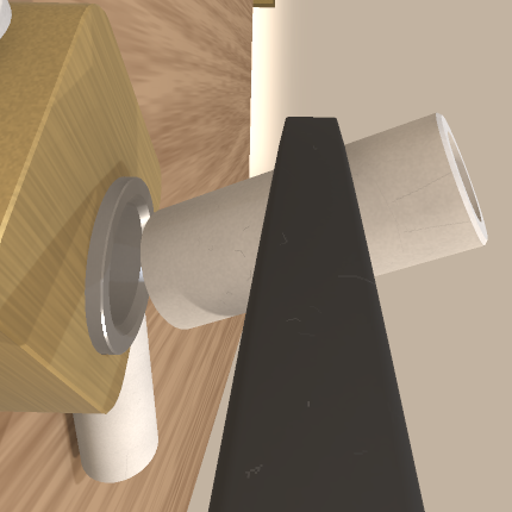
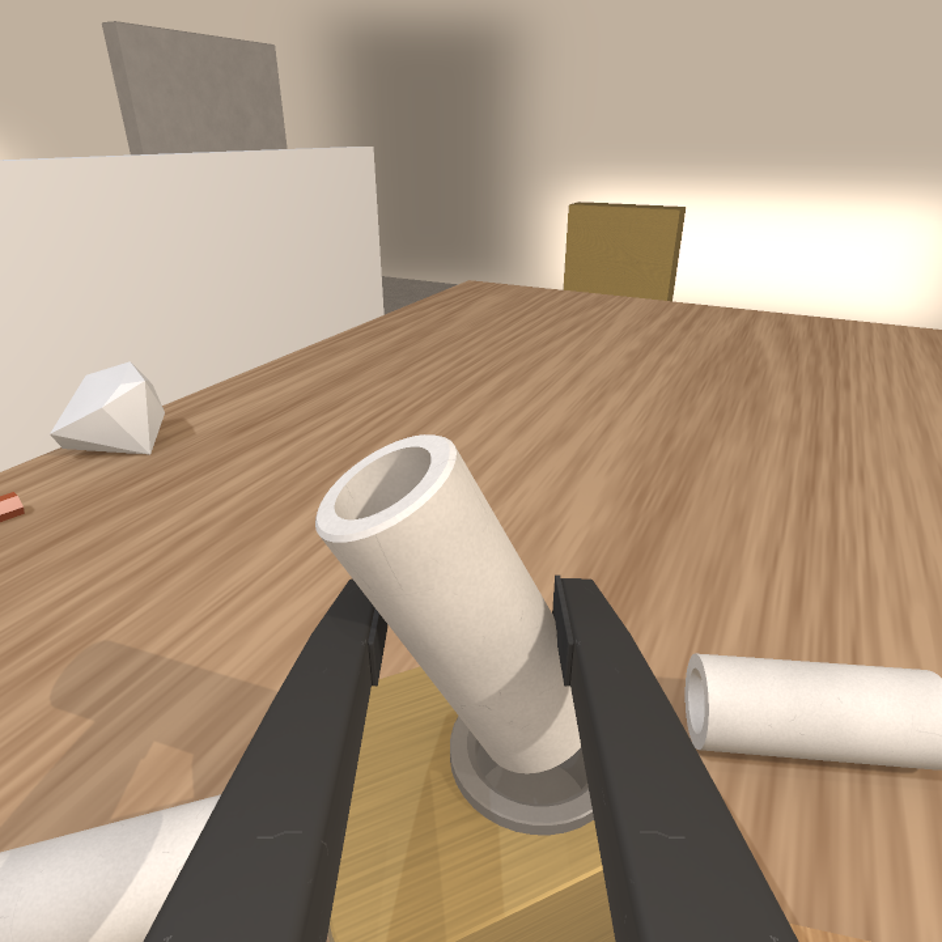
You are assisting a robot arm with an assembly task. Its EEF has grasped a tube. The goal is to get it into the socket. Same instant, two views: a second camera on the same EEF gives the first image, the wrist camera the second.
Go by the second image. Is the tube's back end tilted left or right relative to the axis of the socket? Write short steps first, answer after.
Tip at (538, 713)
50 mm back along its center line: (439, 567)
If it were straight, that would be at (550, 536)
The difference has a component of 106.7 px left
At about 5.0 px/mm, that's 106.7 / 5.0 = 21.3 mm
Its back end leans asin(21.3 / 50) = 25° that way, so its tip points right
Answer: Left
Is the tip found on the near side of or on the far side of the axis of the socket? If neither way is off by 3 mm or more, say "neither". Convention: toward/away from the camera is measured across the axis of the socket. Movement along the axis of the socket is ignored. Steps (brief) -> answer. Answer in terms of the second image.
The second image: tip at (538, 713), socket at (535, 743)
The first image: tip at (178, 266), socket at (132, 262)
Let g be the gap along the axis, d the offset away from the second image's camera, and s the offset to the right in the second image
s ≈ 0.2 mm
In the second image it looks 6.5 mm out along the axis: 0.64 g + 0.77 d = 6.5
In the first image it looks 10.8 mm out along the axis: 0.96 g + 0.23 d + 0.16 s = 10.8
Solving: g = 11.5 mm, d = -1.1 mm
Answer: neither
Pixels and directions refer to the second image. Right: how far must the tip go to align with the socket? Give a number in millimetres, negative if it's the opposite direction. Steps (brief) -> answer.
Tip at (538, 713), socket at (535, 743)
Gap along the axis ≈ 11.5 mm
Pushed straight in, it lands at (535, 746)
Its miss has a component of 0.7 px right
Scale that way ≈ 4.12 px/mm
Offset = 0.7 / 4.12 = 0.2 mm
Answer: -0.2
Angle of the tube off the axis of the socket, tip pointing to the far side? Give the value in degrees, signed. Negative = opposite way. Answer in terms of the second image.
+8
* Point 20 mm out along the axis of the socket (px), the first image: (213, 264)
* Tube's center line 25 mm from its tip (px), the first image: (267, 238)
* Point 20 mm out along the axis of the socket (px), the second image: (539, 683)
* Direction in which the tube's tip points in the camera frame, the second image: [0.44, 0.76, 0.48]
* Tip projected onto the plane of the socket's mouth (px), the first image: (131, 265)
